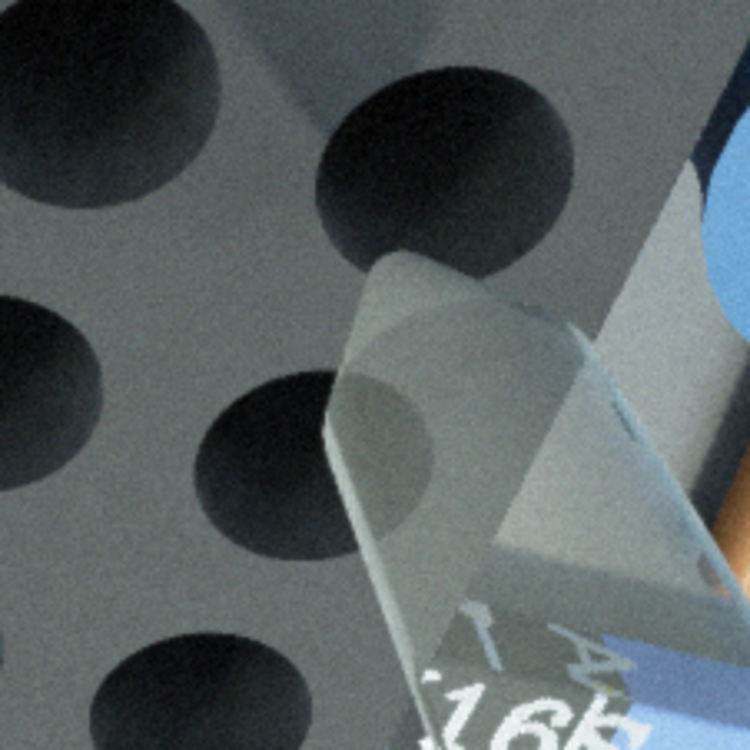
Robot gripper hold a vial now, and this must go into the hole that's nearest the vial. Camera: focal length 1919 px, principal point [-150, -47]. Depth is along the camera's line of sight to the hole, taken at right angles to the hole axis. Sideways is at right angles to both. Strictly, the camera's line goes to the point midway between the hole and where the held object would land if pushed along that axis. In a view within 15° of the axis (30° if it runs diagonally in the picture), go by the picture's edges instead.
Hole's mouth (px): [444, 180]
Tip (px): [400, 278]
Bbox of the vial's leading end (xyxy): [368, 251, 432, 305]
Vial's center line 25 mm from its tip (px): [485, 456]
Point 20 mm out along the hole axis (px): [512, 305]
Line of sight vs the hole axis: 35°
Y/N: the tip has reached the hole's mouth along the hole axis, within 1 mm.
No
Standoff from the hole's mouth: 9.3 mm
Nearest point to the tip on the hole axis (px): [474, 235]
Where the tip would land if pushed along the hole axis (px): [374, 222]
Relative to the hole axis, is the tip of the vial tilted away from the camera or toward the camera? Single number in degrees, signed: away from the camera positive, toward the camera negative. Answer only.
+1
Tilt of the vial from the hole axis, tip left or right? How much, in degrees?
0°
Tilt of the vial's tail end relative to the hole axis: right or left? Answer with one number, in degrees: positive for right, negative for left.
0
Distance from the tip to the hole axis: 7.5 mm
